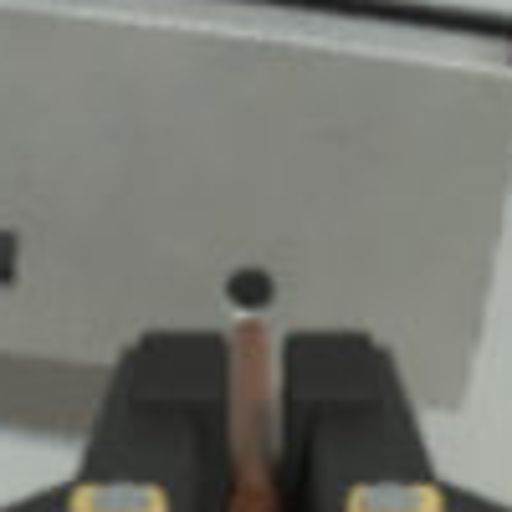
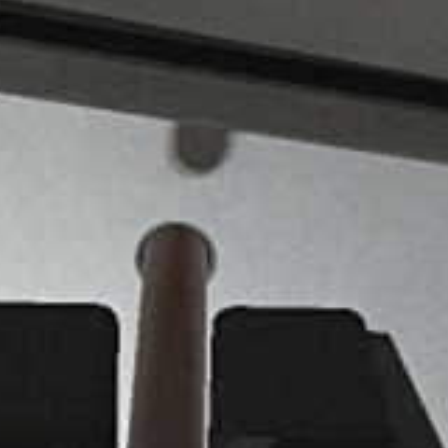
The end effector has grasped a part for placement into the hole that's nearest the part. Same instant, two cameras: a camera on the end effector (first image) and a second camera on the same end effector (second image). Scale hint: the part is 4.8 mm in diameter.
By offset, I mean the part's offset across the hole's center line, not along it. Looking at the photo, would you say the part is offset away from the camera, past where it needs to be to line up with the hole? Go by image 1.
Yes

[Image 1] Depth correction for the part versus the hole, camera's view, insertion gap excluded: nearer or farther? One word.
nearer

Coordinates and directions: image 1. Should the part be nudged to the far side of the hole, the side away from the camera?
No

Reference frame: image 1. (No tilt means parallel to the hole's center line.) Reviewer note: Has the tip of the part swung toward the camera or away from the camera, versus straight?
The tip has swung 4° away from the camera.

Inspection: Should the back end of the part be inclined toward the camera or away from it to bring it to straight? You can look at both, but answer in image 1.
The back end should be inclined 4° away from the camera.
